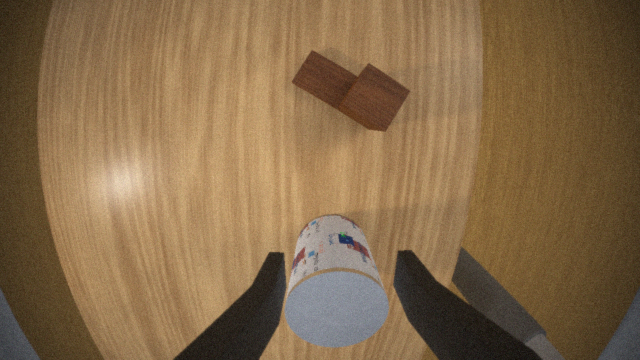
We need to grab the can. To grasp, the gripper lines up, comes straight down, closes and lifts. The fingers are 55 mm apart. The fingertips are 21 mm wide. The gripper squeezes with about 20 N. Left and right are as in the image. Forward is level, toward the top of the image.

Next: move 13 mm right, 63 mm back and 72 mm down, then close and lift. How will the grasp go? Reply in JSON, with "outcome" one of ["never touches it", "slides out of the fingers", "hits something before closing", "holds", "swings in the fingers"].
{"outcome": "hits something before closing"}
